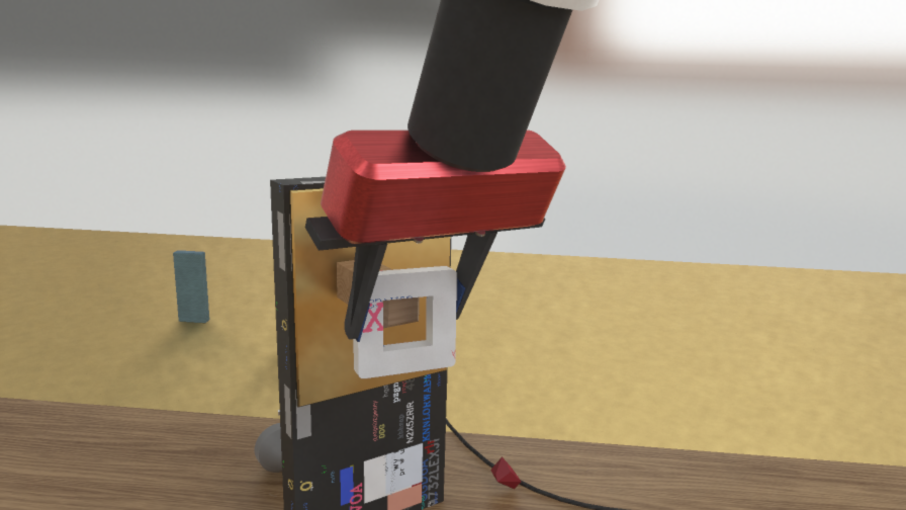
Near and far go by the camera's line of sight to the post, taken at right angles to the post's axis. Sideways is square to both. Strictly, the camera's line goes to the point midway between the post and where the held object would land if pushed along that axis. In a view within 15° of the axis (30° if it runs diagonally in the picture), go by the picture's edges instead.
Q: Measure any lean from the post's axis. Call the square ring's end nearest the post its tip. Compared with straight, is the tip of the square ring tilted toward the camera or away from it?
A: The tip is tilted 11° away from the camera.
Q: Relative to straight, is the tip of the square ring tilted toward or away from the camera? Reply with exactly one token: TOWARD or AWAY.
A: AWAY
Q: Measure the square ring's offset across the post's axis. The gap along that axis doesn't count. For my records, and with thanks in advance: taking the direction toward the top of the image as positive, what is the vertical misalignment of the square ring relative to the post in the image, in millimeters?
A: -6 mm
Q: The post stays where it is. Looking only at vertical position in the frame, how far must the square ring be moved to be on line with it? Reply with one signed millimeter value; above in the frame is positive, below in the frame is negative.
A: +6 mm
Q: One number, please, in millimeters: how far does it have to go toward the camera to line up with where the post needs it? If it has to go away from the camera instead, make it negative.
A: -1 mm
